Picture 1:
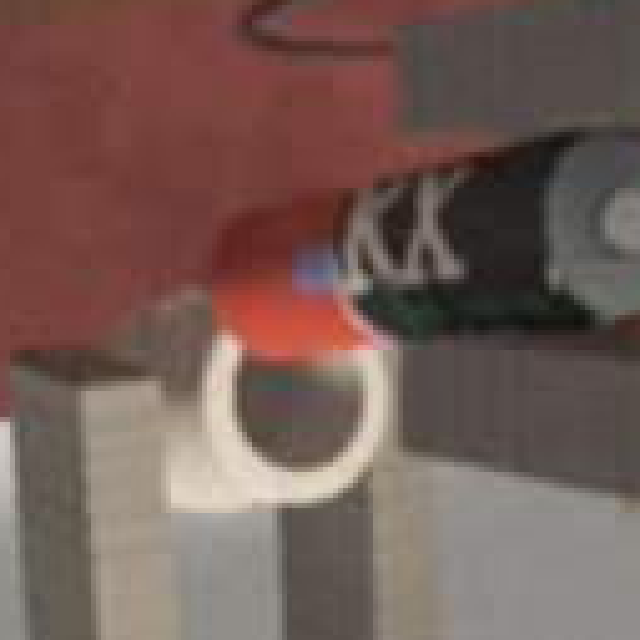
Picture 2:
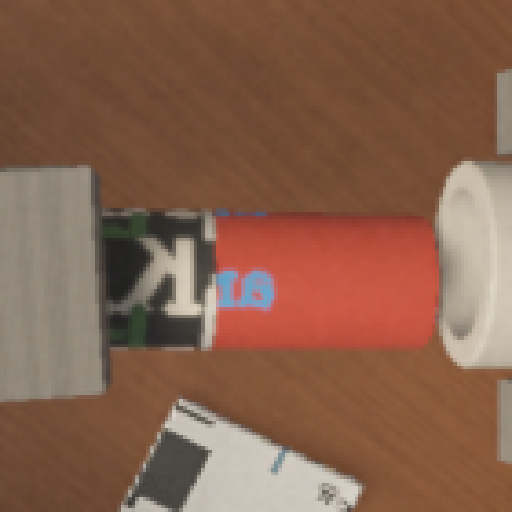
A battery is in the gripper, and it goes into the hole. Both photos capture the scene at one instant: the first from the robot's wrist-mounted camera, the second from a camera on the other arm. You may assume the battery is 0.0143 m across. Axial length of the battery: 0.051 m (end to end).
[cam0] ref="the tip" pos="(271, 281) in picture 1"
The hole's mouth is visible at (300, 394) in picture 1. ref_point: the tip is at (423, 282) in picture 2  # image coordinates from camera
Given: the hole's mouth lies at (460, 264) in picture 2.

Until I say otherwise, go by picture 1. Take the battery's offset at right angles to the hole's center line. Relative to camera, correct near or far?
Far

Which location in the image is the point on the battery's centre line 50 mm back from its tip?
(618, 223)

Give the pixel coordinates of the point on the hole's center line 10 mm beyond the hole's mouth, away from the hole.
(355, 392)

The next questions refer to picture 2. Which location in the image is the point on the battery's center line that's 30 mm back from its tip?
(139, 279)

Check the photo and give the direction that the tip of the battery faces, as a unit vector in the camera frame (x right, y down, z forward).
[0.97, 0.02, 0.25]

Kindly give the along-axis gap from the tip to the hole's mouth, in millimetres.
0.7 mm

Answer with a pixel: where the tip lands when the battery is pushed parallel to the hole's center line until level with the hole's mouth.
(429, 282)

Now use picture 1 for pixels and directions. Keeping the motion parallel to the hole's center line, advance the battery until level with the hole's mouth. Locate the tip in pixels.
(267, 282)
